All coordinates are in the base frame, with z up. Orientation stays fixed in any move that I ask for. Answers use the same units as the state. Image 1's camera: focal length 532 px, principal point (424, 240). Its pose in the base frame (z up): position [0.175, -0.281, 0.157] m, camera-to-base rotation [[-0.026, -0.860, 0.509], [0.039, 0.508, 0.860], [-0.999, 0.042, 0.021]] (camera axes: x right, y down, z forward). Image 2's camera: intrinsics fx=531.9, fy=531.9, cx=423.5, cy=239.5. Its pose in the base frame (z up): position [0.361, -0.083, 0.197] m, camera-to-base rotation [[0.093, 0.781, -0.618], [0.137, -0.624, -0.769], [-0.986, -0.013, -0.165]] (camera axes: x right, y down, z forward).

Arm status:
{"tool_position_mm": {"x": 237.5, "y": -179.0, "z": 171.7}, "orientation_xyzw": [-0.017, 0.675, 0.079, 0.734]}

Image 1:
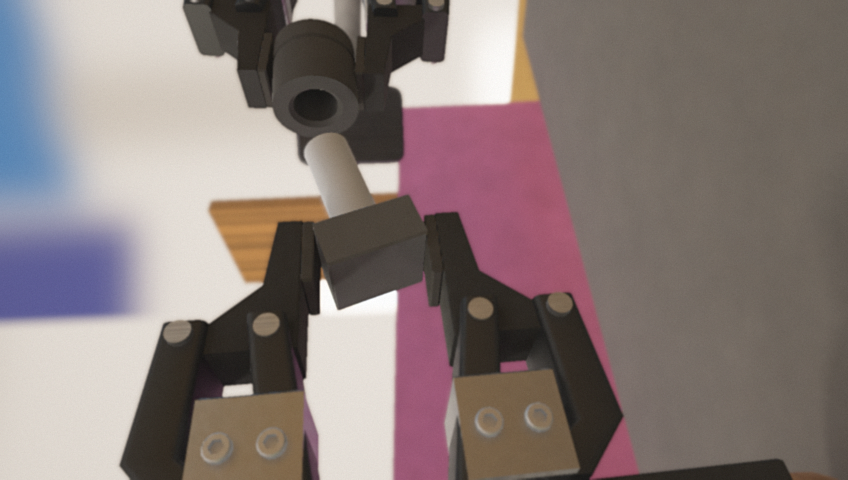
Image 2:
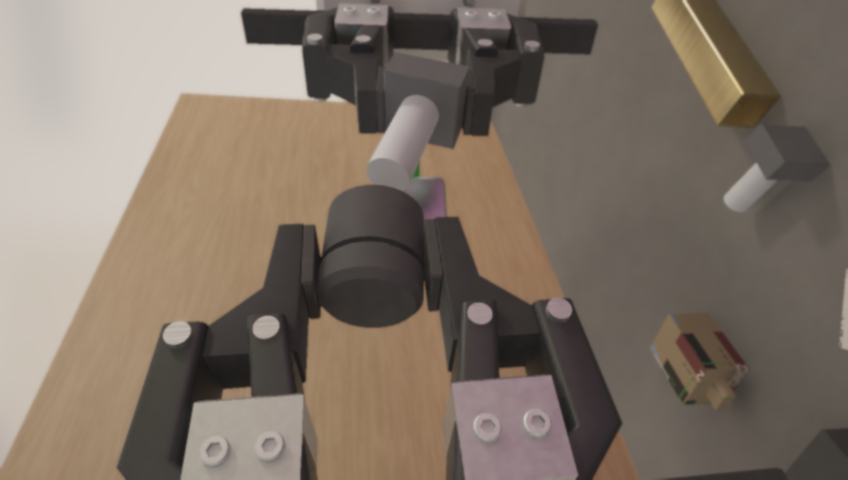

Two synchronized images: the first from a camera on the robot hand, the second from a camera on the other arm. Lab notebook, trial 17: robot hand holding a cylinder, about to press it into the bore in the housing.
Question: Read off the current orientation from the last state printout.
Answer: [-0.017, 0.675, 0.079, 0.734]

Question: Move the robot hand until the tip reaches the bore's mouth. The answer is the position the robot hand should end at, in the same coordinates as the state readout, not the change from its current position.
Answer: {"x": 250.6, "y": -180.3, "z": 175.0}
